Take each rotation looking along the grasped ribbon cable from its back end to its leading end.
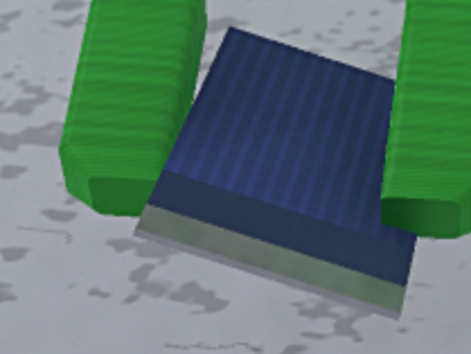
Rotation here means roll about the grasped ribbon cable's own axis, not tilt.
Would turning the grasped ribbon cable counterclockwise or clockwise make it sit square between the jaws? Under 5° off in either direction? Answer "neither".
clockwise
